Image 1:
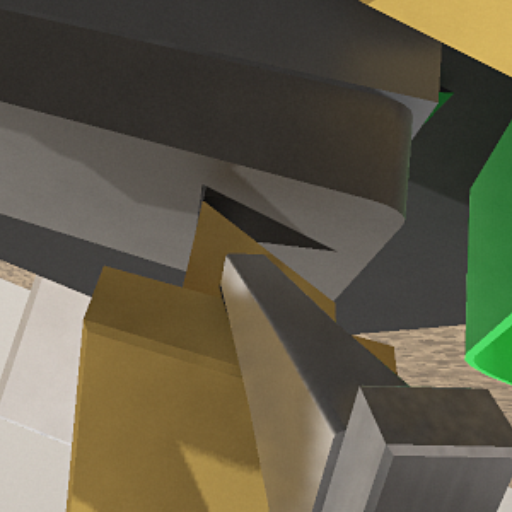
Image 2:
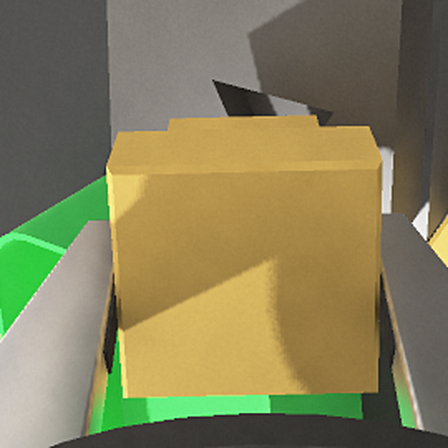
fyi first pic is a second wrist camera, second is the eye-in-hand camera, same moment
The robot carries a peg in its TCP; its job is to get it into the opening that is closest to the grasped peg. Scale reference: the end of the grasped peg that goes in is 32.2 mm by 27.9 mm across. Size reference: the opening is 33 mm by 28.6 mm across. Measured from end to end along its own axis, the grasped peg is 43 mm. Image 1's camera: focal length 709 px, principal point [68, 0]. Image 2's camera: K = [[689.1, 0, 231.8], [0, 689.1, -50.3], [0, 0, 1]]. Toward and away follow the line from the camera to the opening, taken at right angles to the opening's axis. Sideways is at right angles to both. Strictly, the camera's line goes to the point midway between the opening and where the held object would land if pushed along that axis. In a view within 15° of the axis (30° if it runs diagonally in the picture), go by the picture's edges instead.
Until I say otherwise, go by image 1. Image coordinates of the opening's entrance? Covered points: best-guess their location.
[243, 224]
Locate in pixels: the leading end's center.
[238, 276]
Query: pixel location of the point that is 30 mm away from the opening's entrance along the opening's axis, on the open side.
[212, 377]
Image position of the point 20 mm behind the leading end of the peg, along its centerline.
[227, 355]
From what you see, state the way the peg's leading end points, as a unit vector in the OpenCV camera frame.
[0.31, -0.35, 0.89]
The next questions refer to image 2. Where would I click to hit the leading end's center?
[243, 155]
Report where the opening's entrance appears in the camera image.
[268, 133]
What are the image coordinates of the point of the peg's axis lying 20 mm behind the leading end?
[245, 207]
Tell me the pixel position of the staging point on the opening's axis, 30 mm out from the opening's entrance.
[190, 189]
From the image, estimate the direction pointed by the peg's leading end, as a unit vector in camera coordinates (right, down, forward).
[0.00, -0.21, 0.98]
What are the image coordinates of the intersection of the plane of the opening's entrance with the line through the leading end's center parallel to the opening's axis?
[268, 137]
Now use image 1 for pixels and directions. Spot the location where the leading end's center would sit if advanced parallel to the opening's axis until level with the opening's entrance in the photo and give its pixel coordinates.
[248, 225]
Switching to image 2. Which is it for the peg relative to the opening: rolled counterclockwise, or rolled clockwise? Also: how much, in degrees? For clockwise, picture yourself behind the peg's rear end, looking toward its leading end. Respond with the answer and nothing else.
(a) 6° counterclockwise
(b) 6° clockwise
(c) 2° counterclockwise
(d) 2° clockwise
c
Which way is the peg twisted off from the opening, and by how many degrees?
Counterclockwise, 2°
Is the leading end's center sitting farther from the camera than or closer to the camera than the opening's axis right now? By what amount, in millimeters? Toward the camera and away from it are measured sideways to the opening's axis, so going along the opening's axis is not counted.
0.7 mm farther
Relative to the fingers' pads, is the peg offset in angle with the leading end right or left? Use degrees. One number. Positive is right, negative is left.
0
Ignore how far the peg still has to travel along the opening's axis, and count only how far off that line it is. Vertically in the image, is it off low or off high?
Low
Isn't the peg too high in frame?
No
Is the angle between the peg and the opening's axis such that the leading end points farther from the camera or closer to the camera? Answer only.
farther
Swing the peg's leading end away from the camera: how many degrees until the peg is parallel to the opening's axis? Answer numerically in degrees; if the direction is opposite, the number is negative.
-25
